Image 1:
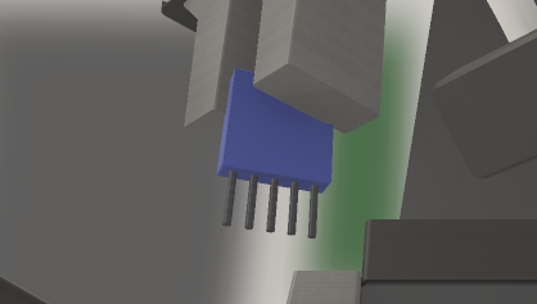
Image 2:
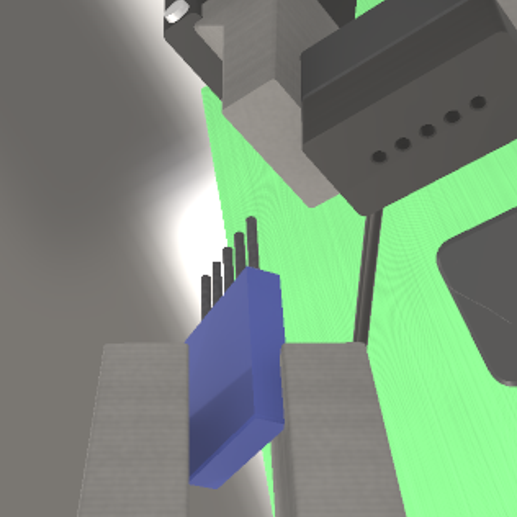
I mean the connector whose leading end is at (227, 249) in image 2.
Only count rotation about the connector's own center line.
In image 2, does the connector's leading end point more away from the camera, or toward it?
away
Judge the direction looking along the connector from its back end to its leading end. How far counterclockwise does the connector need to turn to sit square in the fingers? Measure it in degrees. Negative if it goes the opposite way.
24
